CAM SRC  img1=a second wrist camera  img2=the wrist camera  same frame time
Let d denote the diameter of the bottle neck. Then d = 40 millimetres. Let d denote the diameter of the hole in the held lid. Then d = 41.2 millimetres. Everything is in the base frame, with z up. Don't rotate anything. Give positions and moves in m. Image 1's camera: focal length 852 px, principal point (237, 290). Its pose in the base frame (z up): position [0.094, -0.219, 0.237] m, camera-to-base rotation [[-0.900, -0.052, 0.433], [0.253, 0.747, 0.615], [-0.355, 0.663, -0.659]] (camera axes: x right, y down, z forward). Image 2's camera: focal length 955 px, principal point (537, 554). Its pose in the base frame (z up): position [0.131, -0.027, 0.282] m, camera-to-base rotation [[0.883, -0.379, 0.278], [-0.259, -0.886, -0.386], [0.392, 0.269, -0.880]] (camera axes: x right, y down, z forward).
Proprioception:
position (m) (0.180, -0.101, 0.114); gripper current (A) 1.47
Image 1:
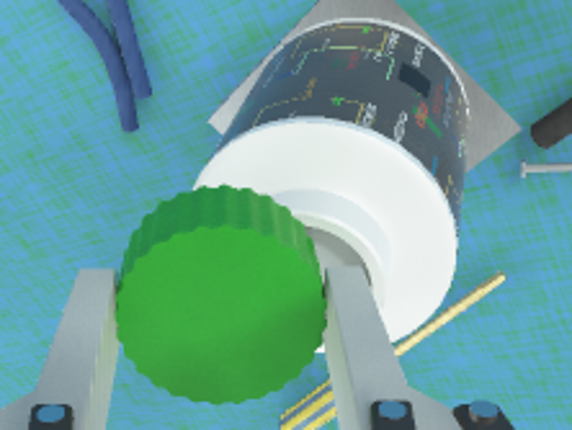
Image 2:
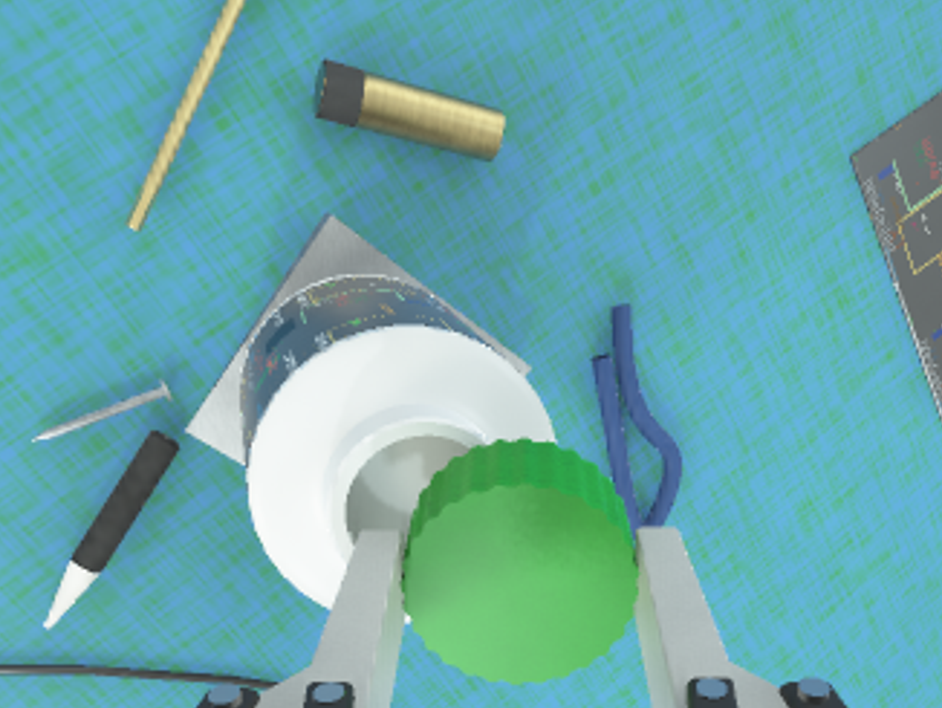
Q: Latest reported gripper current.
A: 1.47 A
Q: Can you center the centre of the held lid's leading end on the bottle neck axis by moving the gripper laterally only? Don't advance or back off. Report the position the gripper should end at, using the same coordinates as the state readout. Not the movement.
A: (0.163, -0.092, 0.113)
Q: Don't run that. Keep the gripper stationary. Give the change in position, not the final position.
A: (0.000, 0.000, 0.000)
